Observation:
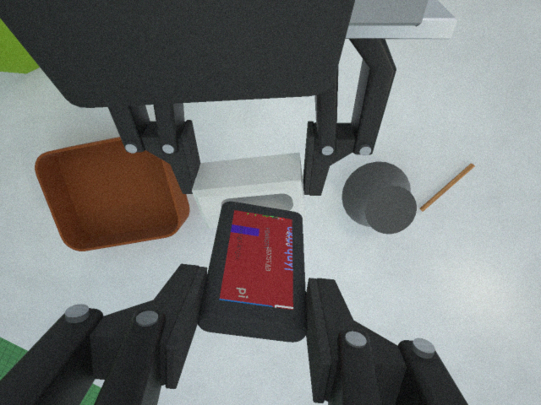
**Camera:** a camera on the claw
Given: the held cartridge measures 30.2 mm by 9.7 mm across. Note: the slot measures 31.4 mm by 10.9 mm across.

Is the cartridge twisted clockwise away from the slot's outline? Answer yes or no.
Yes
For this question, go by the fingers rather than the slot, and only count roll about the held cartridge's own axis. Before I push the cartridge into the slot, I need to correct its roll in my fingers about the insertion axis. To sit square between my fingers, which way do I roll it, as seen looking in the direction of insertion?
Counterclockwise
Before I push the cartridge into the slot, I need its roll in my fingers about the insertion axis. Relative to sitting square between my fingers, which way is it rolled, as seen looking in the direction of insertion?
Clockwise
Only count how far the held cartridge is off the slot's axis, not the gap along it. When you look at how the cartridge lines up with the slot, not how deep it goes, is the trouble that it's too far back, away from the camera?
No
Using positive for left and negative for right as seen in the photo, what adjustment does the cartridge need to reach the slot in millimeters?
+2.3 mm
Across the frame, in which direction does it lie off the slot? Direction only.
right
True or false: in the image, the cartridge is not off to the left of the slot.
True
